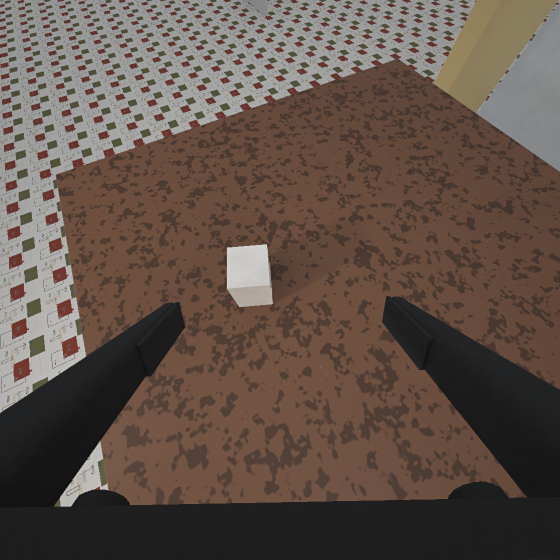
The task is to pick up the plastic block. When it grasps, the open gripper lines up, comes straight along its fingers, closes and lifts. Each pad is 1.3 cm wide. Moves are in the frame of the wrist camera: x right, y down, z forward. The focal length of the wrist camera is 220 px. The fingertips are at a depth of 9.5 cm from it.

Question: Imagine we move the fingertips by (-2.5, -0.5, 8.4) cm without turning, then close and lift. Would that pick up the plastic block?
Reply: Yes.
